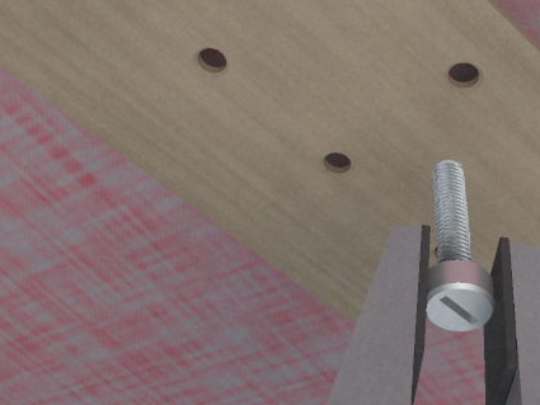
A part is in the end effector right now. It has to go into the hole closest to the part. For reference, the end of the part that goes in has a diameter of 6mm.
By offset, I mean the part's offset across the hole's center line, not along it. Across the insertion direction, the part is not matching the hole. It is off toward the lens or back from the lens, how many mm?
Back from the lens, 1.3 mm.
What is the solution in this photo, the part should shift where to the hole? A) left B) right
B
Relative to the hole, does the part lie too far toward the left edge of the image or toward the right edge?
It lies too far toward the left edge.
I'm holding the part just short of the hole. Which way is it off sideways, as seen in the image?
Left.
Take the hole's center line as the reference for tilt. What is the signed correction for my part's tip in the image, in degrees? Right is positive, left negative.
3°
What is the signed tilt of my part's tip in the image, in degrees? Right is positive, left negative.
-3°
